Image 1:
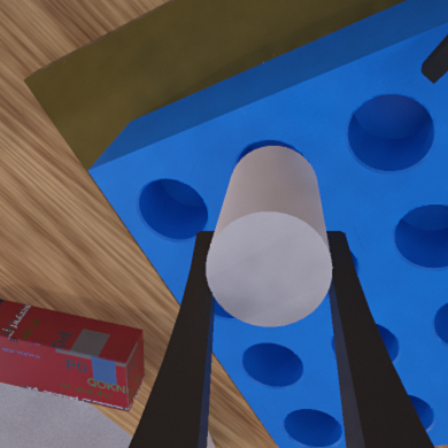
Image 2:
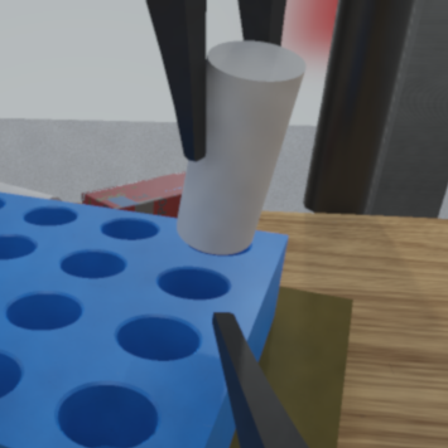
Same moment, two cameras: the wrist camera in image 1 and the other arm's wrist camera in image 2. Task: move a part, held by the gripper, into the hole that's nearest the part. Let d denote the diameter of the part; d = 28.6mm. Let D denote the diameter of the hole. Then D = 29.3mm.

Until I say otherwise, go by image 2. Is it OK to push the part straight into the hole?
Not yet. Tilt the part's tail end 5.5° left and 16.1° away from the camera, pivoting on its tip. Move the part 6.1 mm left and 12.1 mm away from the camera. Then guide it straight in.
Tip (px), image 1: (273, 189)
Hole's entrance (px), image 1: (272, 176)
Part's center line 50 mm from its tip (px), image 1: (270, 248)
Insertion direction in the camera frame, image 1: [0.21, -0.55, 0.81]
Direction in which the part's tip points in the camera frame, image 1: [0.05, -0.34, 0.94]
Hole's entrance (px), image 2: (193, 282)
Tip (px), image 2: (214, 229)
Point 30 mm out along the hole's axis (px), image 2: (199, 214)
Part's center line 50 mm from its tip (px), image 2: (245, 103)
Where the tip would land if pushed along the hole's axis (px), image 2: (207, 297)
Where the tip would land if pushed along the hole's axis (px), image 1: (287, 148)
